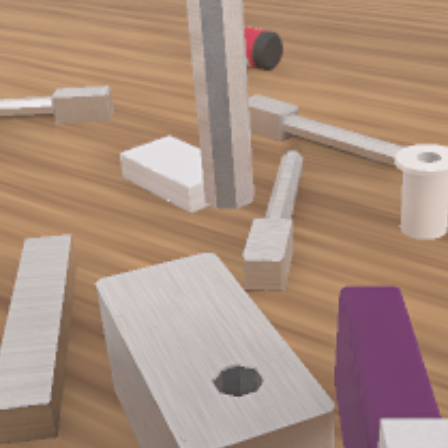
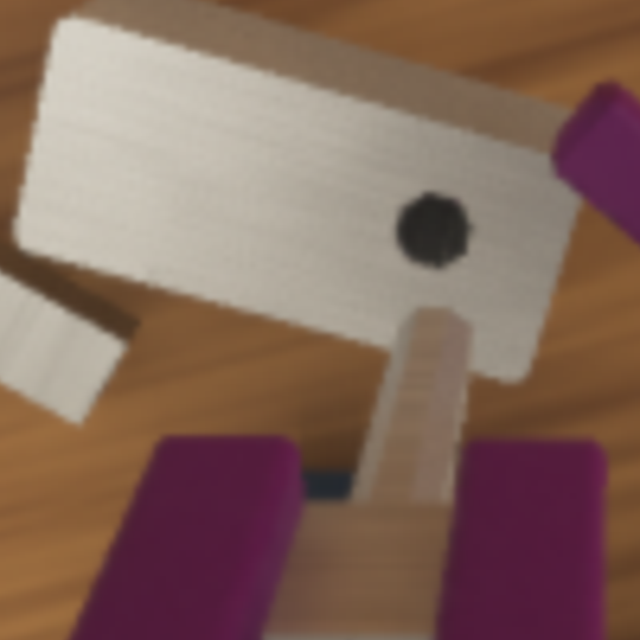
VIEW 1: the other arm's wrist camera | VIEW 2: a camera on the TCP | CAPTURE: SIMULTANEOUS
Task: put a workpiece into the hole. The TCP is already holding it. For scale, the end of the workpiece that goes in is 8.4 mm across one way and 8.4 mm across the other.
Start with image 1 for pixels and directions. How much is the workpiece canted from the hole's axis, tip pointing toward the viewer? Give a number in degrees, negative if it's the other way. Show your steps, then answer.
If it were straight, the workpiece would be seen about 64° from end-on
It's seen about 65° from end-on
Its back end leans 65 - 64 = 1° away from the viewer, so its tip points toward the viewer
=> +1
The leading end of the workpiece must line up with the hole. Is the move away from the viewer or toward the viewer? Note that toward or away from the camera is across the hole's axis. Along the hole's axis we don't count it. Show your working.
Image 1: tip at [229, 198], hole at [238, 379]
Image 2: tip at [435, 342], hole at [434, 232]
Let g be the gap along the axis, d the offset away from image 1's camera, and s the offset to the right in image 1
s ≈ 0.8 mm
In image 1 it looks 32.4 mm out along the axis: 0.78 g + 0.62 d = 32.4
In image 2 it looks 2.7 mm across the axis (right is positive): -0.92 d + 0.4 s = 2.7
Solving: g = 43.6 mm, d = -2.6 mm
=> Away
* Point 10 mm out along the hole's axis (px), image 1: [235, 341]
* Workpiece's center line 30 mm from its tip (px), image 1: [216, 28]
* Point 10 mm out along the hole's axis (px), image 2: [430, 252]
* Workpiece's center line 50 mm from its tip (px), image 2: [396, 519]
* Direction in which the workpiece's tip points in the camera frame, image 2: [-0.03, -0.37, 0.93]
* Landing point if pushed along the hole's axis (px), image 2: [453, 238]
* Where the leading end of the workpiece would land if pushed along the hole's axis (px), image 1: [242, 387]
